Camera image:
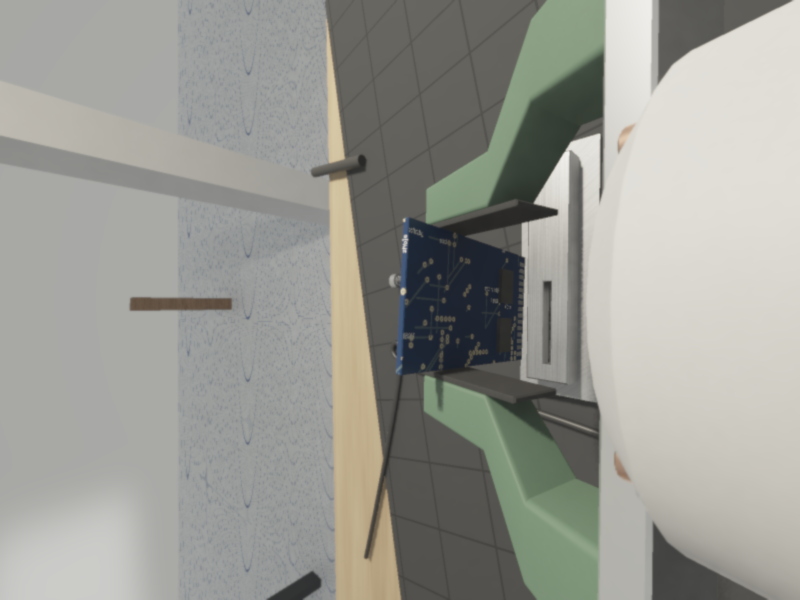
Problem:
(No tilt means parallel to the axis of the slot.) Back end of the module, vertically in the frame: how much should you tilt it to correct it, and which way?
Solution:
3°, down

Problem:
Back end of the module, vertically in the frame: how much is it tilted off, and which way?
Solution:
3°, up

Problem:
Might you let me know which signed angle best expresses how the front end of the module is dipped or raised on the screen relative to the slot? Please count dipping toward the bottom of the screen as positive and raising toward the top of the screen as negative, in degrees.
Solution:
+3°

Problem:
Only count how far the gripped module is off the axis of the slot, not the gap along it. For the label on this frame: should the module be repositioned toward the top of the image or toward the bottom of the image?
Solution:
Bottom

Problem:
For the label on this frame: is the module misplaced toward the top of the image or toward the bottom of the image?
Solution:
Top

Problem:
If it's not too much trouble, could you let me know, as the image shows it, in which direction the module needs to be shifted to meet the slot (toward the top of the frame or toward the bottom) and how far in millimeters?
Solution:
Toward the bottom of the frame, 6 mm

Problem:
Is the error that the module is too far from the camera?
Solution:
No

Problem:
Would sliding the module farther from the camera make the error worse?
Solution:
No

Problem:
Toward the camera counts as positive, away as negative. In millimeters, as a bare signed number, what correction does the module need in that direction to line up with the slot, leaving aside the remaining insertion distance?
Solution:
-7
